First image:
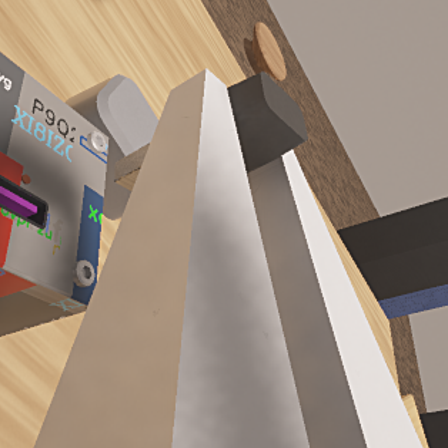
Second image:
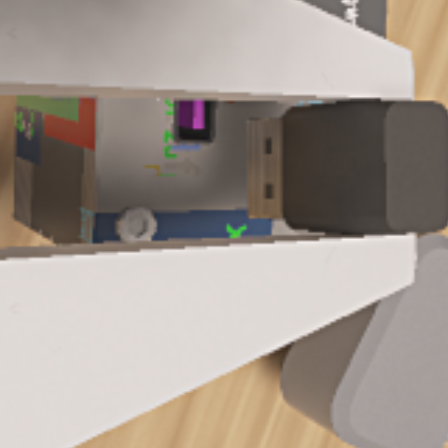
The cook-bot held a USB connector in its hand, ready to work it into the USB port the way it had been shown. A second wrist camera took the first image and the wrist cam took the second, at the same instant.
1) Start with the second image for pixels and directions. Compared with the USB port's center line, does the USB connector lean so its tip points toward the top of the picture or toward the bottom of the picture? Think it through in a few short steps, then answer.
Tip at (262, 168)
30 mm back along its center line: (404, 167)
If it were straight, that would be at (397, 204)
The difference has a component of 37.6 px toward the top of the picture
At about 9.93 px/mm, that's 37.6 / 9.93 = 3.8 mm
Its back end leans asin(3.8 / 30) = 7° that way, so its tip points toward the bottom of the picture
So: Down

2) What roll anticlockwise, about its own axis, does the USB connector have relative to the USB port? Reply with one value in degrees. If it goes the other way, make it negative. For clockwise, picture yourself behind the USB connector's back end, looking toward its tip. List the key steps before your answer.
Across its tip, its midline runs from (262, 119) to (262, 217)
Matched to the USB port, that would run from (262, 119) to (262, 217)
So it's rolled about 0°
So: 0

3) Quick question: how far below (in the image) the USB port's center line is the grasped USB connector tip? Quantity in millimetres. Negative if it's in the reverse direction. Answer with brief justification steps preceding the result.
Tip at (262, 168), USB port at (195, 94)
Gap along the axis ≈ 21.8 mm
Pushed straight in, it lands at (192, 150)
Its miss has a component of 54.6 px toward the bottom of the picture
Scale that way ≈ 7.16 px/mm
Offset = 54.6 / 7.16 = 7.6 mm
So: 7.6

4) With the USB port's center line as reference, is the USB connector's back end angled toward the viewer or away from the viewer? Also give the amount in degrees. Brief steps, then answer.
Tip at (262, 168)
30 mm back along its center line: (404, 167)
If it were straight, that would be at (397, 204)
The difference has a component of 0.7 px away from the viewer
At about 8.14 px/mm, that's 0.7 / 8.14 = 0.1 mm
Its back end leans asin(0.1 / 30) = 0° that way
So: 0°
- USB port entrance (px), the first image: (20, 202)
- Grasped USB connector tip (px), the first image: (137, 185)
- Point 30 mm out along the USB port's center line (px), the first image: (148, 149)
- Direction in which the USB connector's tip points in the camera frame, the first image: [-0.79, 0.42, 0.44]
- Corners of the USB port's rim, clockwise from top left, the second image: (180, 49), (213, 51), (210, 139), (177, 139)
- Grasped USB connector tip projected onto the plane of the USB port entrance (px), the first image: (49, 219)
